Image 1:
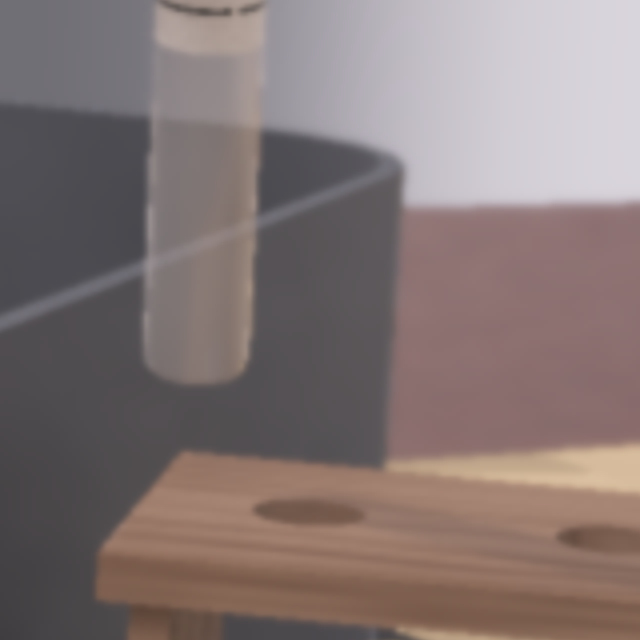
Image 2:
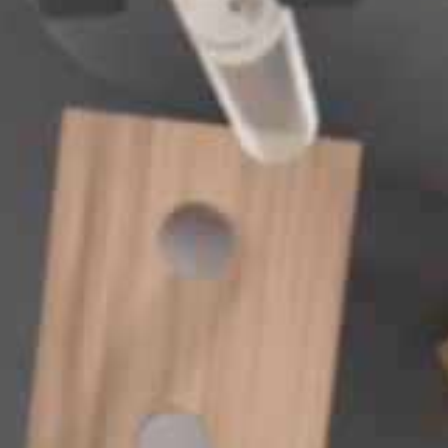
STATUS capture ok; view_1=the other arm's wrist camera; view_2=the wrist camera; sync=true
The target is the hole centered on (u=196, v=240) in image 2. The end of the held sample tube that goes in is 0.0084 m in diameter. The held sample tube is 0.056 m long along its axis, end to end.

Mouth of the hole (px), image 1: (308, 512)
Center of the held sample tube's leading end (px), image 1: (195, 366)
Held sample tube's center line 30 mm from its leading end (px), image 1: (210, 7)
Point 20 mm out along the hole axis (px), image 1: (324, 259)
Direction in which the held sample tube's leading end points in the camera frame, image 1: [-0.05, 0.95, 0.30]
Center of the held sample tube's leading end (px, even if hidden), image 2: (278, 126)
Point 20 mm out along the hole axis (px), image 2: (195, 190)
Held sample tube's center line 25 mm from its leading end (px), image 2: (241, 25)
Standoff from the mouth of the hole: 9.3 mm
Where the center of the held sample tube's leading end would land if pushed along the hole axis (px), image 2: (272, 154)
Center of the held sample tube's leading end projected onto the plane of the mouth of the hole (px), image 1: (188, 479)
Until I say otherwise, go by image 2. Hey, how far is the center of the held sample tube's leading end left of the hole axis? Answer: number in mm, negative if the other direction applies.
-7.7
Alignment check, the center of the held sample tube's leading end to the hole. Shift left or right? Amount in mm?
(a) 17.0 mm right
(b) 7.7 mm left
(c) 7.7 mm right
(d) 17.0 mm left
b
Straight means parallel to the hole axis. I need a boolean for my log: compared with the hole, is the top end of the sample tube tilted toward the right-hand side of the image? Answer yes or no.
no
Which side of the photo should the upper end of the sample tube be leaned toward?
The right.
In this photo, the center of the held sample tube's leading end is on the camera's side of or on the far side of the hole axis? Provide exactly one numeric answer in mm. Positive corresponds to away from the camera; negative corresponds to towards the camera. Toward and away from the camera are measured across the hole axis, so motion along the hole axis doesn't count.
10.7
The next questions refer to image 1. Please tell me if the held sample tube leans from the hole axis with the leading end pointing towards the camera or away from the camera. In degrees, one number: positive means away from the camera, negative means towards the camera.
11.0
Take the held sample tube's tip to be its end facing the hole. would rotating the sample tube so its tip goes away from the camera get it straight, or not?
no
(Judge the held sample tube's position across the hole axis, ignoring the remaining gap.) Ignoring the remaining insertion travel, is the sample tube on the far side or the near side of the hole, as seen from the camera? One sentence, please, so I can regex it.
It is on the far side.
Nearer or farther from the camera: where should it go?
nearer
